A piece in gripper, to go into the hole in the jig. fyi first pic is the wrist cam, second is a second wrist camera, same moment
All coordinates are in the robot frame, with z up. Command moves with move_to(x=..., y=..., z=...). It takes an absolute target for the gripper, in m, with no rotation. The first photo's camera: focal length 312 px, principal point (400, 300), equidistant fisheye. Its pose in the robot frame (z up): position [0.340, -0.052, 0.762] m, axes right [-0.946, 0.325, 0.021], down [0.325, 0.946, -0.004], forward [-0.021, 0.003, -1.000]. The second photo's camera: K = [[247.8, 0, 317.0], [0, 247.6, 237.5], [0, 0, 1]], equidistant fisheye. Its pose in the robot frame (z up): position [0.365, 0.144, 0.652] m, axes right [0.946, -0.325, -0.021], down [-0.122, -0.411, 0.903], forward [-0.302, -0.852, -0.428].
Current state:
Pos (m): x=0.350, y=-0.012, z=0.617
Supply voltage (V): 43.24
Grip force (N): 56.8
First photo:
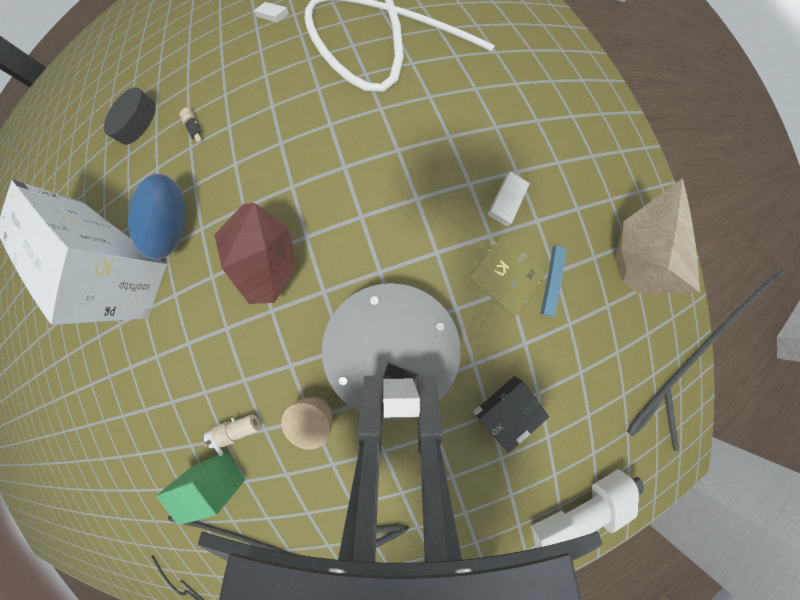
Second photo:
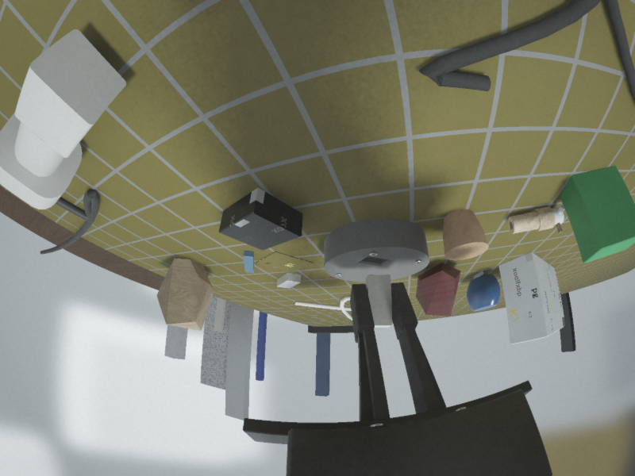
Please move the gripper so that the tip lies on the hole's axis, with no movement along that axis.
move_to(x=0.349, y=-0.013, z=0.617)

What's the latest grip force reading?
56.8 N

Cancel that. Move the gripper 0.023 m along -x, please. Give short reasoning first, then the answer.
Now at x=0.350, y=-0.012, z=0.617
Move by x=-0.023, y=0.000, z=0.000
x: 0.350 - 0.023 = 0.327
y: -0.012 + 0.000 = -0.012
z: 0.617 + 0.000 = 0.617
=> move_to(x=0.327, y=-0.012, z=0.617)
